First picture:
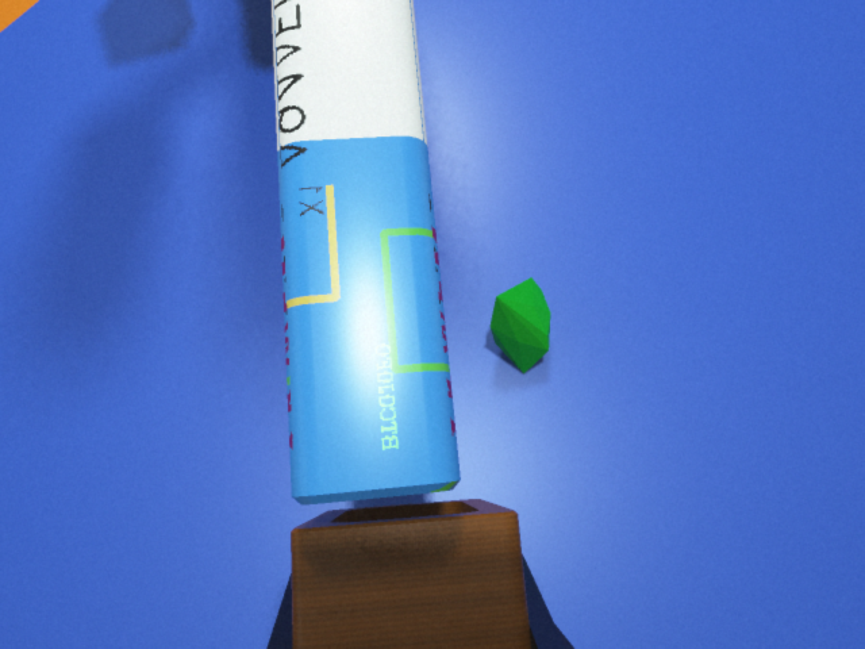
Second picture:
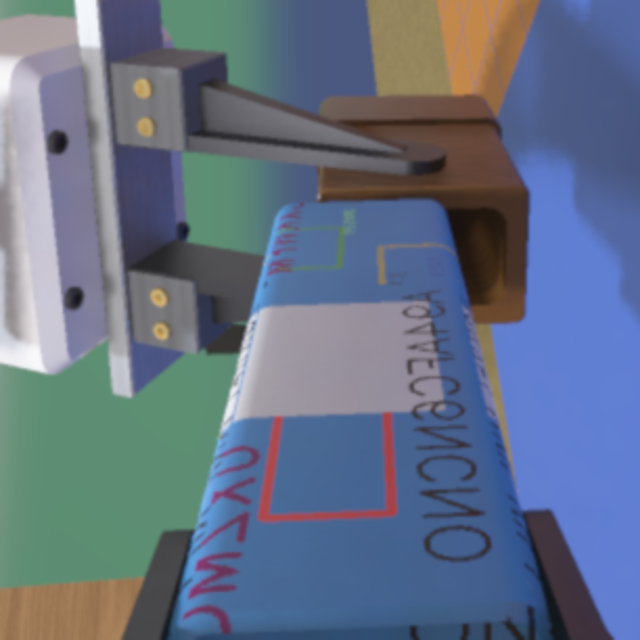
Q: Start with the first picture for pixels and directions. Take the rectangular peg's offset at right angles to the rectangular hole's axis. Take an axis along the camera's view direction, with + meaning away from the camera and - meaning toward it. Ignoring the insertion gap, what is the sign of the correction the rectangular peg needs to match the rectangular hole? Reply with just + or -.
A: +

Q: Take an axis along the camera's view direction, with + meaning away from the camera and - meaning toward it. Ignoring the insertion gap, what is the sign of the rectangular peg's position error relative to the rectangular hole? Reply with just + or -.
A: -

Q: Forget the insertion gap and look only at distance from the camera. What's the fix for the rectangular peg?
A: Move it away from the camera.

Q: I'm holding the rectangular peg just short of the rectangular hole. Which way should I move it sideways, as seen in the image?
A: Right.

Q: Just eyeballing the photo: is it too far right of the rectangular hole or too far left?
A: It's too far left.

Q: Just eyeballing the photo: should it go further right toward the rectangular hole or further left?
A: It should go further right.
